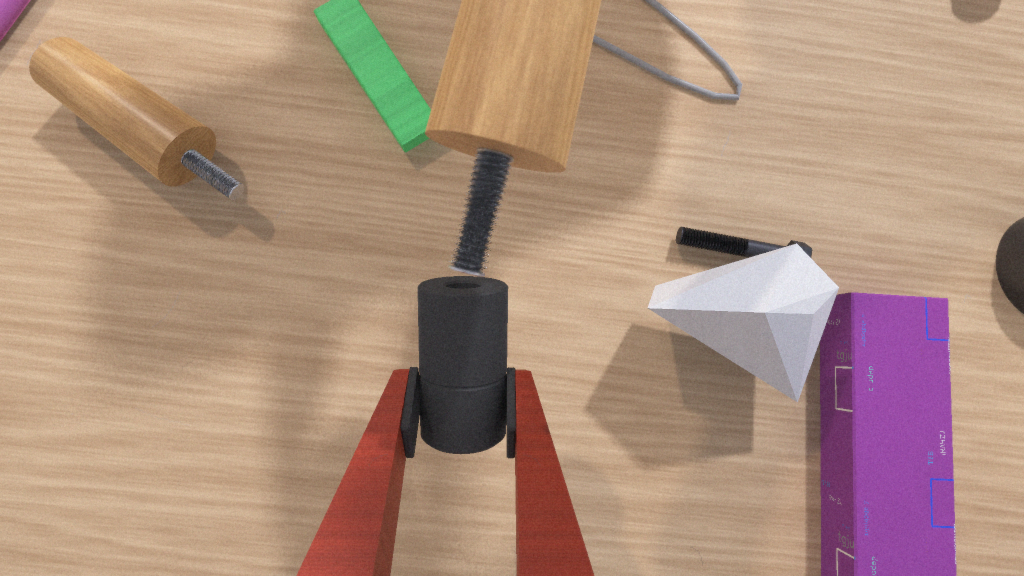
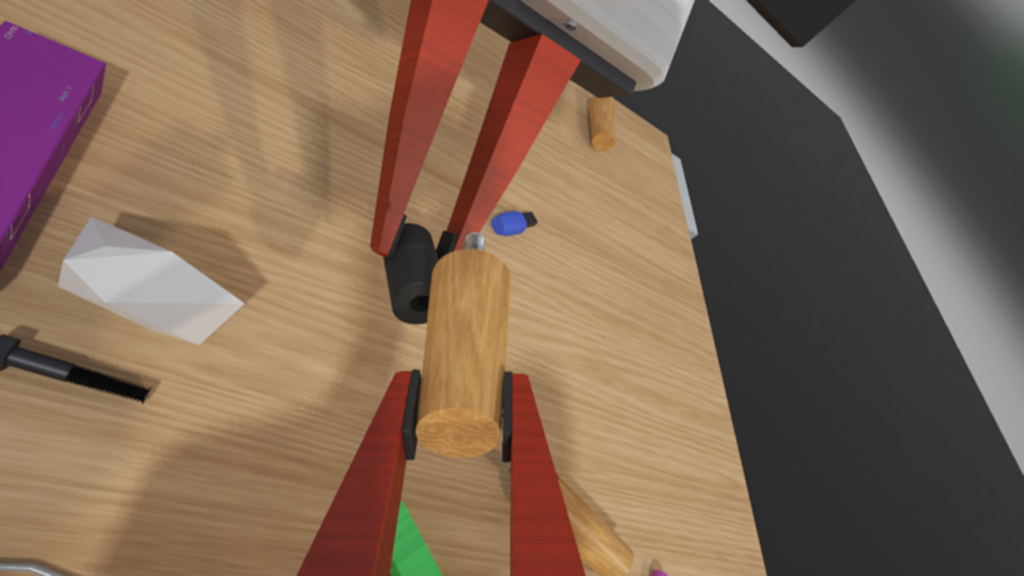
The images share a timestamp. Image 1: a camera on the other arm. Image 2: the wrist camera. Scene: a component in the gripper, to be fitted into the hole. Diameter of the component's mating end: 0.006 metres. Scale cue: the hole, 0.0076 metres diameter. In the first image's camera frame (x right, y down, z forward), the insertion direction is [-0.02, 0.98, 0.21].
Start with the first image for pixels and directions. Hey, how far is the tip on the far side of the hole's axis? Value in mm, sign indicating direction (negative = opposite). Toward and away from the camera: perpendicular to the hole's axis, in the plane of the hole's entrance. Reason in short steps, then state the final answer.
The first image: tip at (466, 272), hole at (463, 284)
The second image: tip at (475, 240), hole at (421, 304)
Let g be the gap along the axis, d the offset away from the first image's camera, and s the offset to the right in the first image
s ≈ 0.6 mm
In the first image it looks 1.8 mm out along the axis: 0.98 g + 0.21 d = 1.8
In the second image it looks 19.4 mm across the axis (right is positive): -0.56 d - 0.83 s = 19.4
Solving: g = 9.5 mm, d = -35.5 mm
Answer: -35.5

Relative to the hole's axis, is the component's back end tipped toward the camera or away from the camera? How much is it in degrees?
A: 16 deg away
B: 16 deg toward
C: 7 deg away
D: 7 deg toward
C

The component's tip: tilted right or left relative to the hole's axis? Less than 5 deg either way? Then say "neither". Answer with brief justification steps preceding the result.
Tip at (466, 272)
30 mm back along its center line: (514, 74)
If it were straight, that would be at (465, 61)
The difference has a component of 50.0 px right
At about 6.98 px/mm, that's 50.0 / 6.98 = 7.2 mm
Its back end leans asin(7.2 / 30) = 14° that way, so its tip points left
Answer: left

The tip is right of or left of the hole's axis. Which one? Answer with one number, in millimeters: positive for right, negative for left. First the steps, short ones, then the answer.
Tip at (466, 272), hole at (463, 284)
Gap along the axis ≈ 9.4 mm
Pushed straight in, it lands at (466, 332)
Its miss has a component of 3.0 px right
Scale that way ≈ 5.45 px/mm
Offset = 3.0 / 5.45 = 0.6 mm
Answer: 0.6

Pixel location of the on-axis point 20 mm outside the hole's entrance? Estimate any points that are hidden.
(462, 189)

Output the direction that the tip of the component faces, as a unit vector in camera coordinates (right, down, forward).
[-0.24, 0.97, 0.07]

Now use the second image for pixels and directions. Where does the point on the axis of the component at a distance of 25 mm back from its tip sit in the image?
(470, 296)

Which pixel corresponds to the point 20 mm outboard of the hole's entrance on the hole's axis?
(430, 347)

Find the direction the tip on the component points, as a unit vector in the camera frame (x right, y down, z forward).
[0.00, -0.66, 0.75]

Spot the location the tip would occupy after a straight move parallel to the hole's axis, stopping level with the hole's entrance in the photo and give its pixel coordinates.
(468, 221)
